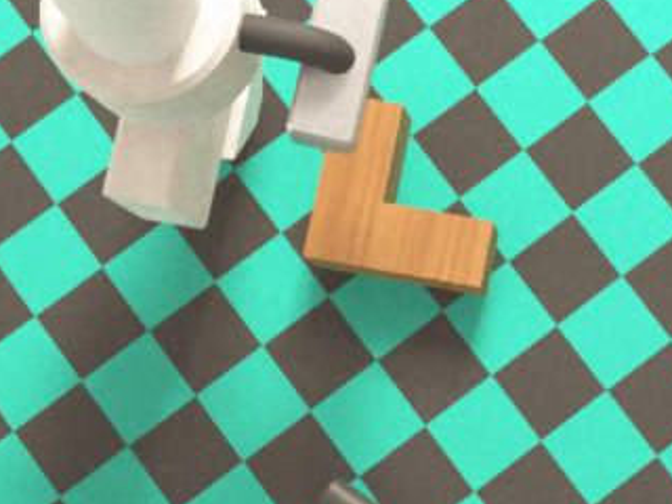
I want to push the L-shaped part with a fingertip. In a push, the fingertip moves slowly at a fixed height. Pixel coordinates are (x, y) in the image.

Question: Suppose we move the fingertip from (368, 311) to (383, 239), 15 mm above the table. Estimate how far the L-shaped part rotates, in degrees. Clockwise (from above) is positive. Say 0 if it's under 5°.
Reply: 0
